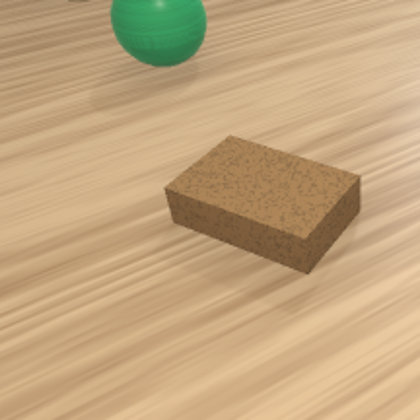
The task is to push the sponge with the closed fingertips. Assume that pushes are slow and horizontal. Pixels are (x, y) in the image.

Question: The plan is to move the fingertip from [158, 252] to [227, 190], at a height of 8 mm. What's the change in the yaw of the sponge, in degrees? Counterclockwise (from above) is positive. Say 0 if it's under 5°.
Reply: -37
